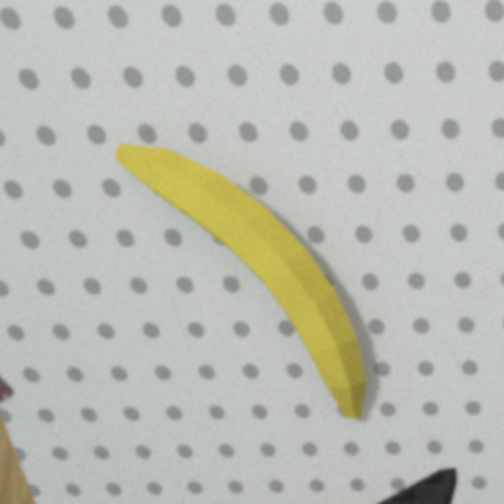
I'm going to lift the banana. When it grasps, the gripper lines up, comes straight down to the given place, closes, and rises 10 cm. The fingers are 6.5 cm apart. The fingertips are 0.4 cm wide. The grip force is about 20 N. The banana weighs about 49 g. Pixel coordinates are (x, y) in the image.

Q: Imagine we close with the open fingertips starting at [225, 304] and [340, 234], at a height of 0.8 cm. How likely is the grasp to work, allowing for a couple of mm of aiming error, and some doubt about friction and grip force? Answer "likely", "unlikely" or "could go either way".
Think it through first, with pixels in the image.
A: Way in: clear.
The fingers overlap it by 1.5 cm from their tips.
Width at the pads: 2.5 cm
Once gripped, the pads press on it about 5° from head-on.
Weight: about 49 g
Center of mass: [273, 272], 0.6 cm horizontally from the middle of where it's gripped
The pads can hold that.
Answer: likely
